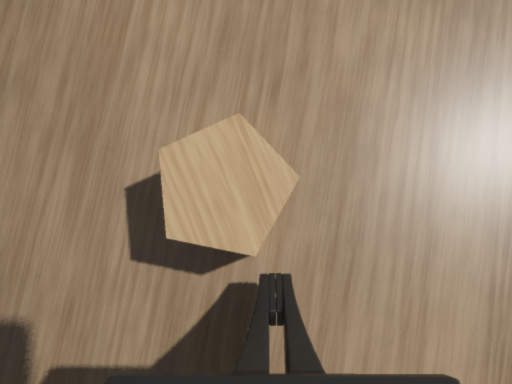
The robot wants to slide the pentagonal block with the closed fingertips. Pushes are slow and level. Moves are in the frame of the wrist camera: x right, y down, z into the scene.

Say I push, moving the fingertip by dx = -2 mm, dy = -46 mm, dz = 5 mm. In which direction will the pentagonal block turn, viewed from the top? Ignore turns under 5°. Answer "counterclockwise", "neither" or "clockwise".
counterclockwise

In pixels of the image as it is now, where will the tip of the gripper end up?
[270, 166]

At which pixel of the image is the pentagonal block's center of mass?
[228, 192]

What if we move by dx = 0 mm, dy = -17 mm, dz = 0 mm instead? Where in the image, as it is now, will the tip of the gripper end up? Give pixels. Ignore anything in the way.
[275, 237]

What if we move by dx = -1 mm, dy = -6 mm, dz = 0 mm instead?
[271, 265]
